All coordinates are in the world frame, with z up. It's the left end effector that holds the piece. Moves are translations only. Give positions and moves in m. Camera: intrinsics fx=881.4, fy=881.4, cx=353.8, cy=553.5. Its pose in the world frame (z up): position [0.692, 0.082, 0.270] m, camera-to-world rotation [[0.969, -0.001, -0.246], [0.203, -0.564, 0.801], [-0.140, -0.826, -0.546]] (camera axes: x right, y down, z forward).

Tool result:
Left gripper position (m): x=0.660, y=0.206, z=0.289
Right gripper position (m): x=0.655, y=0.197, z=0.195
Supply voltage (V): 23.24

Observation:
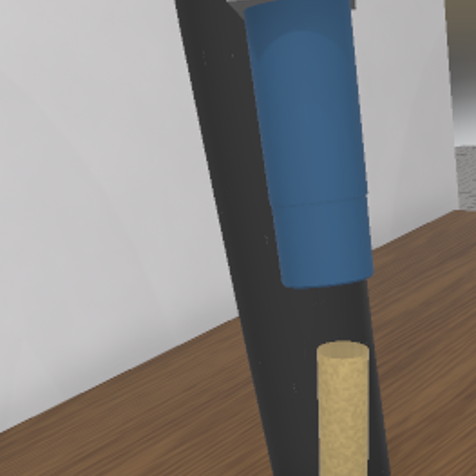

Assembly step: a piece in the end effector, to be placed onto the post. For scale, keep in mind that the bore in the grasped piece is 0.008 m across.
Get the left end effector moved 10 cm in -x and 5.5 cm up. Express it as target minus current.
x=-0.100, y=0.000, z=0.055
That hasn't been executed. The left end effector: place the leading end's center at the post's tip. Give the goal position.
x=0.660, y=0.208, z=0.278
